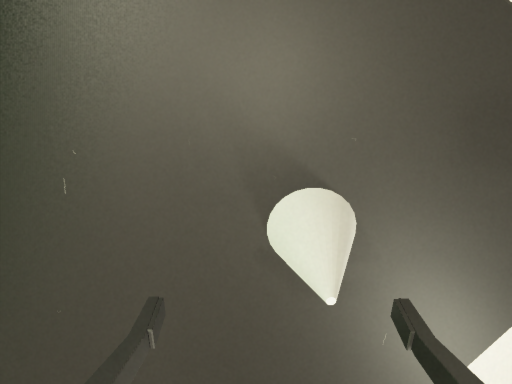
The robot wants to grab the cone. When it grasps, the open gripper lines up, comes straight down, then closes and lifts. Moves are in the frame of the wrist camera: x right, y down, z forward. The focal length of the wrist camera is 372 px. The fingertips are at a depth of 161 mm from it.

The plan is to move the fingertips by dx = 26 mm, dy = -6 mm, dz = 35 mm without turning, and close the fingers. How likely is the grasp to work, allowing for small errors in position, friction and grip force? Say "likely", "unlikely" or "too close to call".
likely

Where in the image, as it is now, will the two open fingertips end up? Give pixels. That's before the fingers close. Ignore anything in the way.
[230, 274] and [416, 275]

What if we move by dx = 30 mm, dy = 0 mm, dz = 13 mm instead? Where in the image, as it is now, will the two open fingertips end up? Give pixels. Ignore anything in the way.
[236, 297] and [445, 298]

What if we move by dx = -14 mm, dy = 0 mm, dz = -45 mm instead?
[84, 349] and [398, 351]

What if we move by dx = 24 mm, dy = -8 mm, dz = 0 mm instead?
[220, 287] and [447, 289]

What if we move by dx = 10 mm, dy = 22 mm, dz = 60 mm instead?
[205, 311] and [370, 312]

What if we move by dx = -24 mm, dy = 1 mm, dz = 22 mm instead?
[126, 294] and [326, 296]

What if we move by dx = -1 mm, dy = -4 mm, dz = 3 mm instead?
[164, 293] and [386, 295]

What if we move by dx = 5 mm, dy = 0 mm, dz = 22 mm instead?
[186, 291] and [384, 293]

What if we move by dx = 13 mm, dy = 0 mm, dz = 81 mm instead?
[215, 267] and [366, 268]
